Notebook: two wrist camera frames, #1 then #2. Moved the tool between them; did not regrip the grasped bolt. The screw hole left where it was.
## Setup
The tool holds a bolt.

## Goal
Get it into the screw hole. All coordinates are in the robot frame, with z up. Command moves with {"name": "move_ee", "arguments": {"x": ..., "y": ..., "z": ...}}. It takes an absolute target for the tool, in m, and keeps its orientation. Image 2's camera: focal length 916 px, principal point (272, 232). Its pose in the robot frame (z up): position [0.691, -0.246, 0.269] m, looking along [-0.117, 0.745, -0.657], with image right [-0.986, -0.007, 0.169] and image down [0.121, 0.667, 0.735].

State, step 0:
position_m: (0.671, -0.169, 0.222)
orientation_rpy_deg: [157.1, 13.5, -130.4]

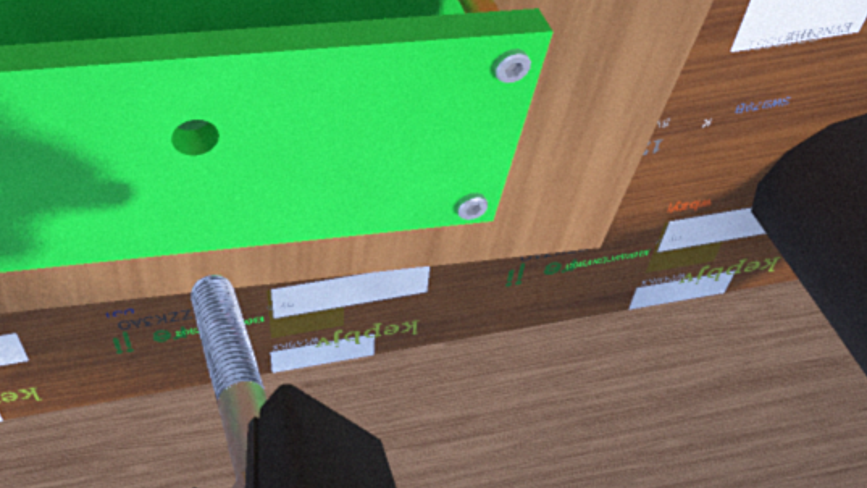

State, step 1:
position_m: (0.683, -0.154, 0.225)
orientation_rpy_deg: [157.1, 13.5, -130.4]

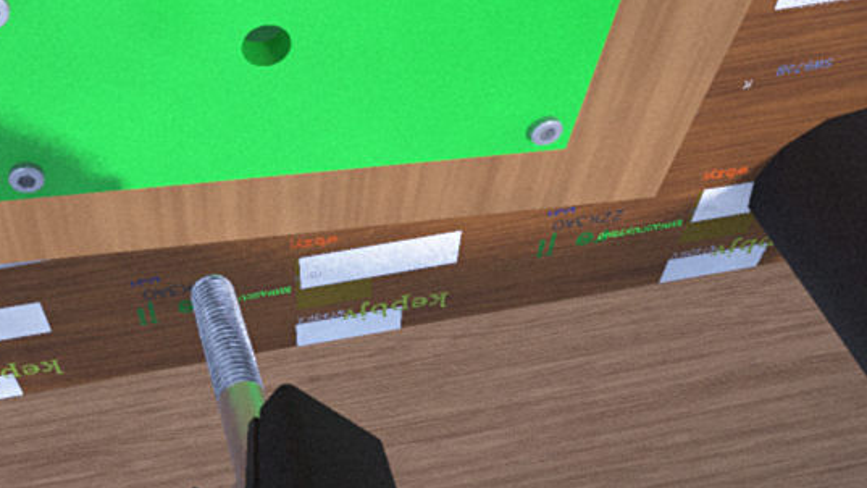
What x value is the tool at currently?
0.683
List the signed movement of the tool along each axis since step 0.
(0.012, 0.015, 0.003)
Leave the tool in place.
{"name": "move_ee", "arguments": {"x": 0.683, "y": -0.154, "z": 0.225}}
